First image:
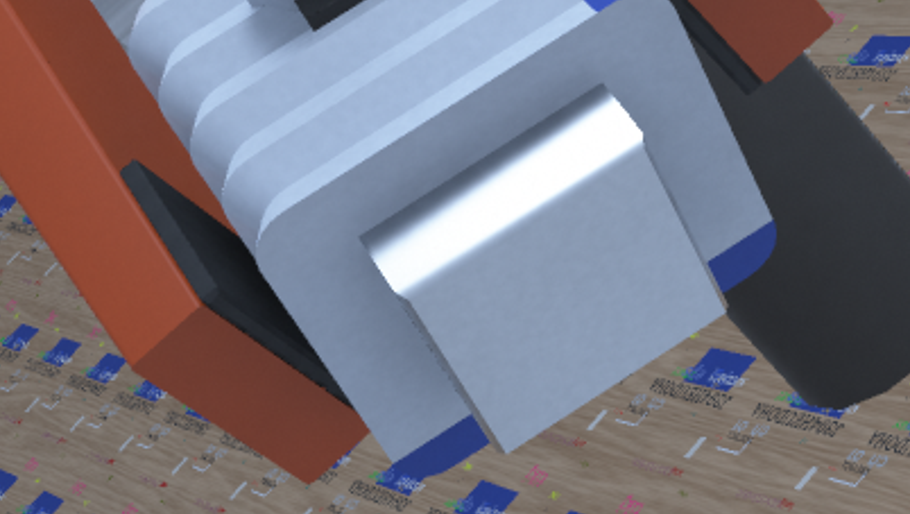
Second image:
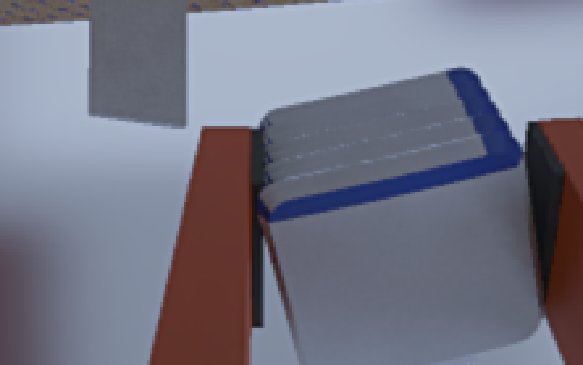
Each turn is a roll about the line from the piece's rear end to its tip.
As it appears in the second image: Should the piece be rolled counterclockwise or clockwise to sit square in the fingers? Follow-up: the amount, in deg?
13° clockwise
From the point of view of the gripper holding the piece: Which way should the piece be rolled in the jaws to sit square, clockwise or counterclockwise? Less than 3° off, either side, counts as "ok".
Clockwise
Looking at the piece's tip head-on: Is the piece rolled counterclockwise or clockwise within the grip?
Clockwise
